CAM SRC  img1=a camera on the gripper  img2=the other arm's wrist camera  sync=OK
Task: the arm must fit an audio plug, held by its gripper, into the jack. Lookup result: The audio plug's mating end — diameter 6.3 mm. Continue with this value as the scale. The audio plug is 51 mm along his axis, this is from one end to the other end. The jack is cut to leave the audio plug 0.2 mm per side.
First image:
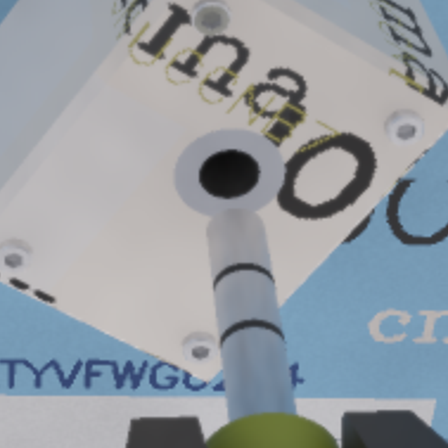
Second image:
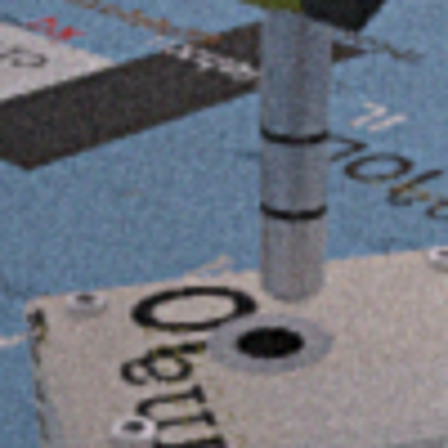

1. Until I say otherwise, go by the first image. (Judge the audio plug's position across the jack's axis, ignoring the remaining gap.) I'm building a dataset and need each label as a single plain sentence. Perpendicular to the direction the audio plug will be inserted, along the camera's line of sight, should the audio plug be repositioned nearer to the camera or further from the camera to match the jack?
It should be repositioned nearer to the camera.
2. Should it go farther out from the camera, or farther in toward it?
Farther in toward the camera, 3.6 mm.
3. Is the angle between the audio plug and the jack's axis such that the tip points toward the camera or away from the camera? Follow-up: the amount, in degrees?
toward, 1 degree
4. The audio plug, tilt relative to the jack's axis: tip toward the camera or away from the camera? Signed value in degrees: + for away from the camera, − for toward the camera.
-1
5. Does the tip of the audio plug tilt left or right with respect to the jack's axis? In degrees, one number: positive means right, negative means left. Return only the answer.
2
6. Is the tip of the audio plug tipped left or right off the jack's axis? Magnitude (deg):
right, 2 degrees
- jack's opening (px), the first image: [229, 174]
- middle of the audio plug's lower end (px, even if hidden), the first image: [234, 224]
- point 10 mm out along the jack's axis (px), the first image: [241, 236]
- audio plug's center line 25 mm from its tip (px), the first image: [262, 415]
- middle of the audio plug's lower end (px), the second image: [291, 293]
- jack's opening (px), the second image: [269, 343]
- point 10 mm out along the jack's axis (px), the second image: [266, 249]
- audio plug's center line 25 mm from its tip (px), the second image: [296, 45]
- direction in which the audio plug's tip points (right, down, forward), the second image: [-0.09, 0.87, 0.49]
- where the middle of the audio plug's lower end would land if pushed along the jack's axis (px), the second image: [292, 329]
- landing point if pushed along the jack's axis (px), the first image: [230, 200]
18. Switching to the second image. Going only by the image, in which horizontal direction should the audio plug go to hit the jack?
Leftward
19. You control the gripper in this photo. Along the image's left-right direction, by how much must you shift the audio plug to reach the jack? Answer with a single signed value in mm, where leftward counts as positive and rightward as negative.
+2.3 mm
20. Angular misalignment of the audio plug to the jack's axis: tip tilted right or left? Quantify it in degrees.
left, 2 degrees
